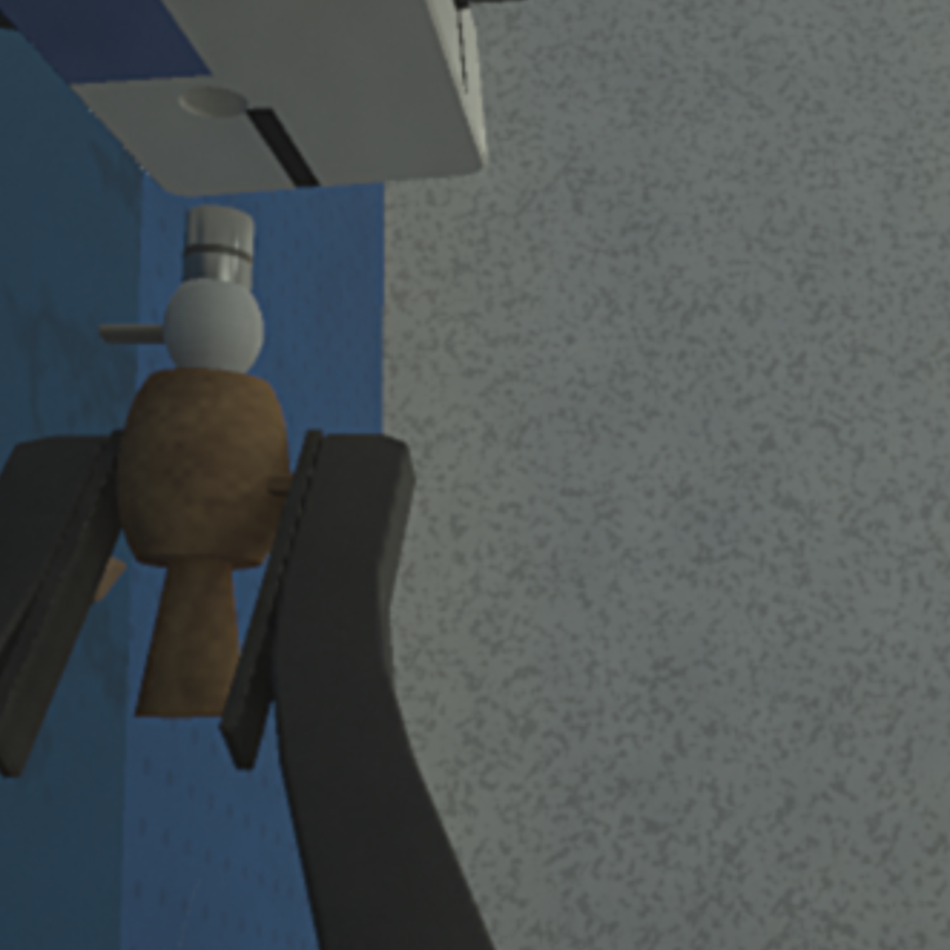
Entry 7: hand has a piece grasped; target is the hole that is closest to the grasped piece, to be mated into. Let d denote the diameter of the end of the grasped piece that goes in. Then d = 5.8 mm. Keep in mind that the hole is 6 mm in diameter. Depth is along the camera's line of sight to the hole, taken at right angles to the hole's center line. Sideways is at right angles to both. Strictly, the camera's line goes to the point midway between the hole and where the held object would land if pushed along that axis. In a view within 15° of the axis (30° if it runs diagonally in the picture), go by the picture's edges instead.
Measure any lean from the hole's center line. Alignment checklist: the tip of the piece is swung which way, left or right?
right
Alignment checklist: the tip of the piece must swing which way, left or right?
left
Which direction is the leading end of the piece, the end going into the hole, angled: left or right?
right
